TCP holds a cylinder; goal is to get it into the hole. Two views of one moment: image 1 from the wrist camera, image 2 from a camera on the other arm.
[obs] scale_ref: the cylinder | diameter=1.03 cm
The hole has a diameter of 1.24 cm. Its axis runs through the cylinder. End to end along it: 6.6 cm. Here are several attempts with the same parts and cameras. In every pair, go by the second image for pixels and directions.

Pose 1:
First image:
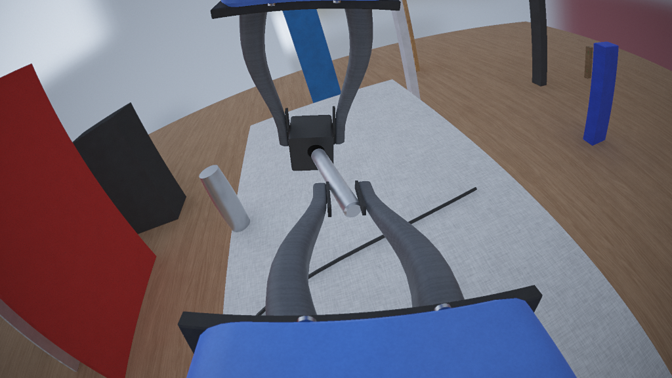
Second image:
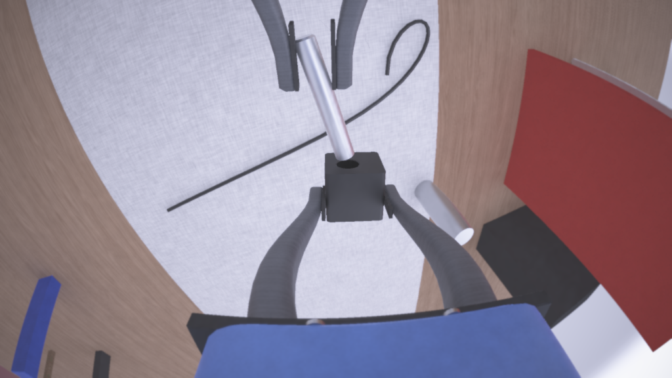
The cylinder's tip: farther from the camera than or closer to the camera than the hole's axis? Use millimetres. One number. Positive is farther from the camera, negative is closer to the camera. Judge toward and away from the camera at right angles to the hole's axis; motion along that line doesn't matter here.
-2
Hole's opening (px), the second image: x=347, y=163

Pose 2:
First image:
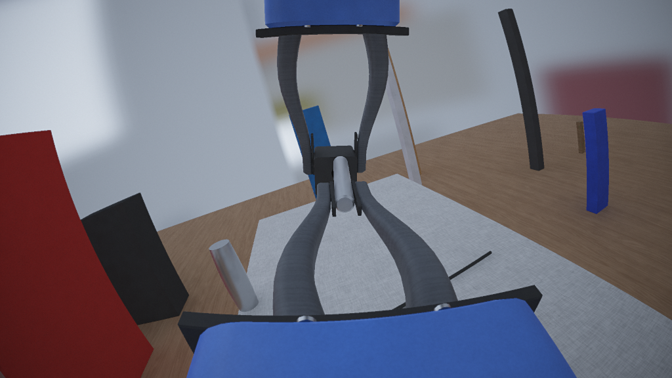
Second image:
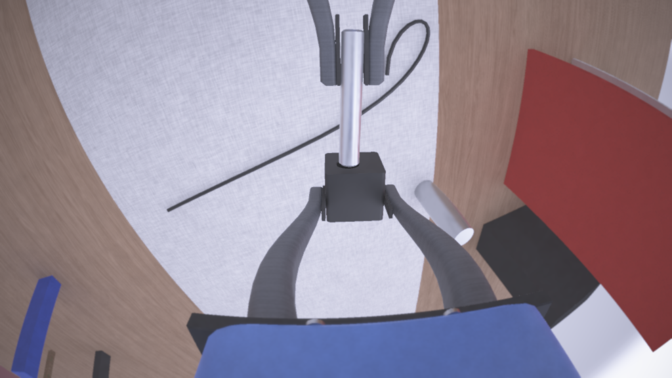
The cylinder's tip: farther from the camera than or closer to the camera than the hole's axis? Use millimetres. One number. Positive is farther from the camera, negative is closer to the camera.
-10
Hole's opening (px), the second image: x=347, y=163

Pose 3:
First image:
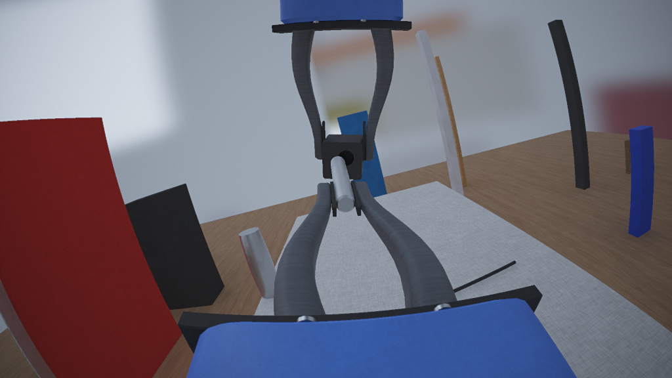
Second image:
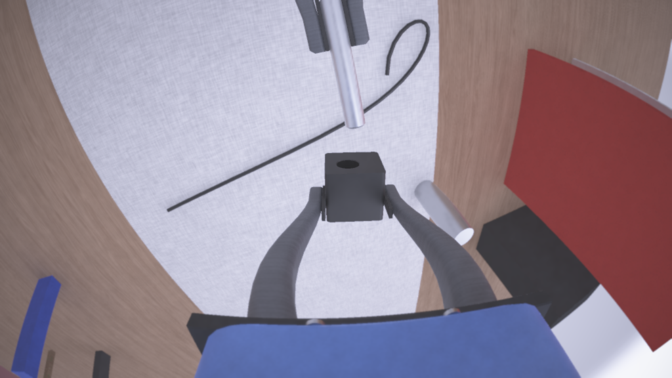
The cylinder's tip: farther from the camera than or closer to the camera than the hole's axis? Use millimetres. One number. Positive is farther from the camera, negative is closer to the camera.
-3
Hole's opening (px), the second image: x=347, y=163

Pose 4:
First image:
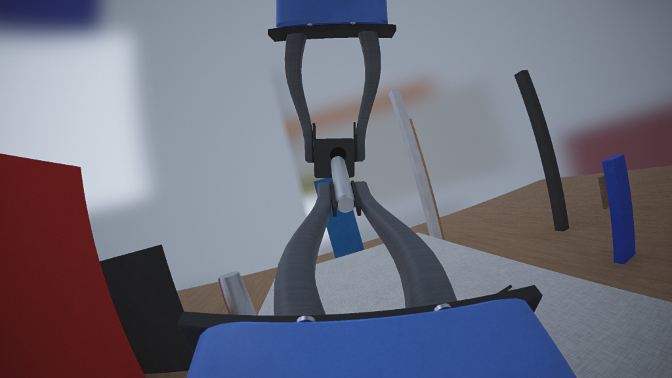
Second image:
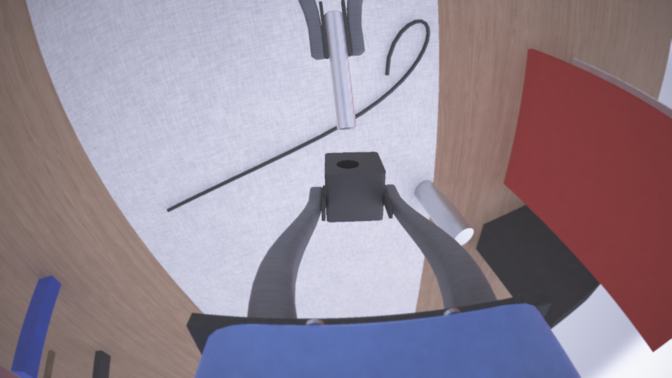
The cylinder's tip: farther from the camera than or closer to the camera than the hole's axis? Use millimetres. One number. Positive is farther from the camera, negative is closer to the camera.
5
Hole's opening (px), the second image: x=347, y=163
